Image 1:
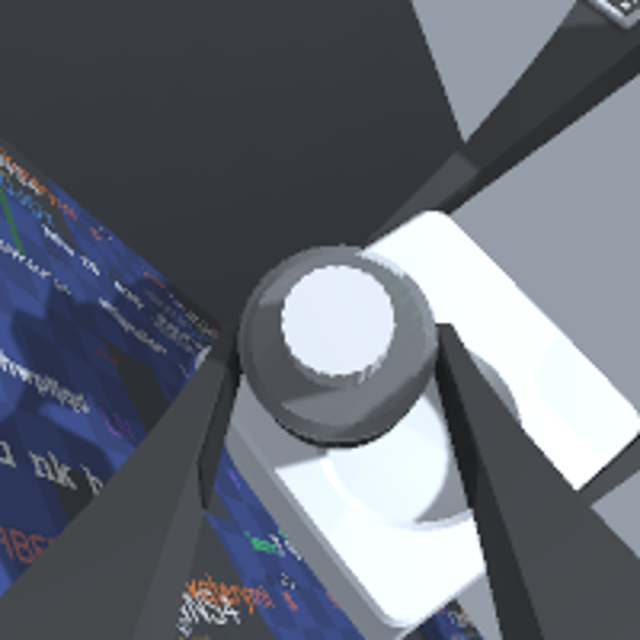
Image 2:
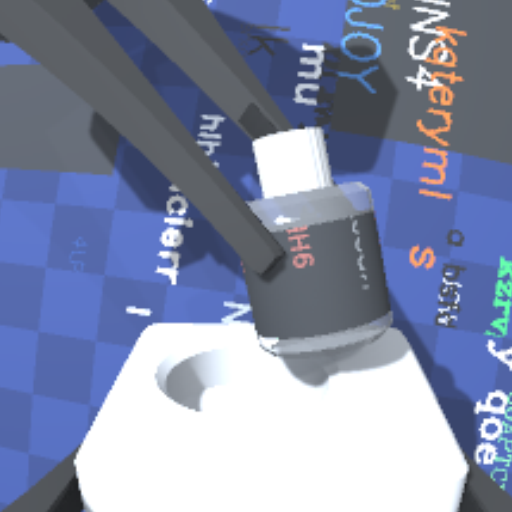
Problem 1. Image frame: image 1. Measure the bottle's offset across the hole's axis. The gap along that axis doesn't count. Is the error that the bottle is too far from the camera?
Yes
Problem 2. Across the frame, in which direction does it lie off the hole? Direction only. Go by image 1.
left
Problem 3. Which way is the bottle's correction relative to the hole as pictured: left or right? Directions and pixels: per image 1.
Right
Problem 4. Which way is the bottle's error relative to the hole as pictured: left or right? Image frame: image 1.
Left
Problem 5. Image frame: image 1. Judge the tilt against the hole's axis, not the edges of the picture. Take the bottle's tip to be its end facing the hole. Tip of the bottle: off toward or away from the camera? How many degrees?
Away, 15°
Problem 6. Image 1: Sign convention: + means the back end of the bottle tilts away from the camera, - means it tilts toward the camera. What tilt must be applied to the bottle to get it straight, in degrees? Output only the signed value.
+15
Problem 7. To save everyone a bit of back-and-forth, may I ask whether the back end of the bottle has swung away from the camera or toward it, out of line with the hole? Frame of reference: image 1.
Toward
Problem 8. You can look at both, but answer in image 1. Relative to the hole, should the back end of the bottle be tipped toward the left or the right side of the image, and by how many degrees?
Toward the left side, 2 degrees
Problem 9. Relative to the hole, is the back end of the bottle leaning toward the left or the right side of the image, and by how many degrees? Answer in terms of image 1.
Toward the right side, 2 degrees
